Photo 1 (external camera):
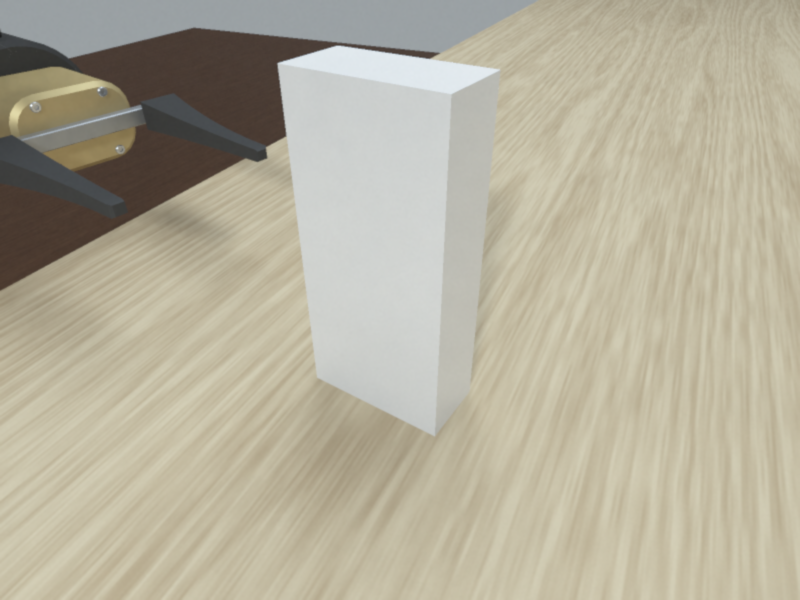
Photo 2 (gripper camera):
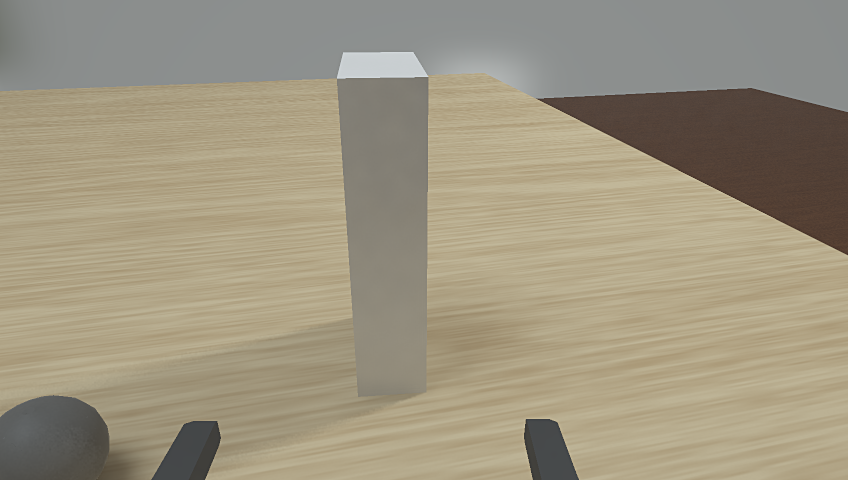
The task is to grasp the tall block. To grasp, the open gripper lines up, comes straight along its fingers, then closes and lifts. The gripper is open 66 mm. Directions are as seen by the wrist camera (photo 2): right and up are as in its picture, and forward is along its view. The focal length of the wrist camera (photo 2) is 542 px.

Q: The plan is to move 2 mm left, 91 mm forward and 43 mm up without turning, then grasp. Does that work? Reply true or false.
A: true

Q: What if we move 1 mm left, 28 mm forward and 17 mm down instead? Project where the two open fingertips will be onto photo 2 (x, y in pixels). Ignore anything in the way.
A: (254, 456) and (501, 454)

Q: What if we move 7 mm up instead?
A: (219, 396) and (524, 395)

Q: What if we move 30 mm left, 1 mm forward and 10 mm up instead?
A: (83, 383) and (386, 382)

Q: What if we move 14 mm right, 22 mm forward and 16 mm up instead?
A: (305, 336) and (561, 335)

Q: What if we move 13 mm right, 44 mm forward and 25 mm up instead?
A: (317, 291) and (539, 291)
